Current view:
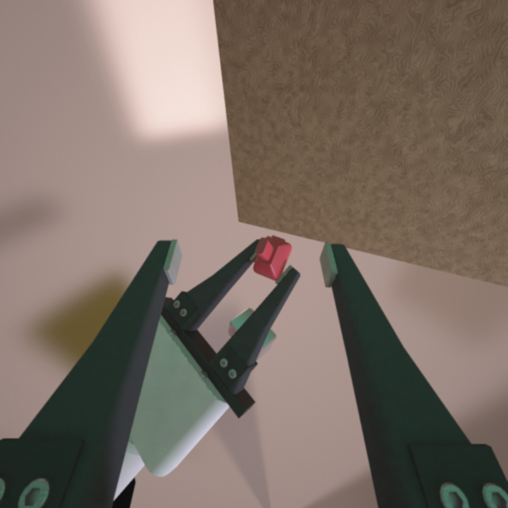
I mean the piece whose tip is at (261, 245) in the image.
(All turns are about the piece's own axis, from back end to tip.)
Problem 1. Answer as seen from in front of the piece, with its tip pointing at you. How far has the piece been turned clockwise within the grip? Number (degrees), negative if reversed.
-20
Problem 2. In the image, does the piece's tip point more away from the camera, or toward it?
toward
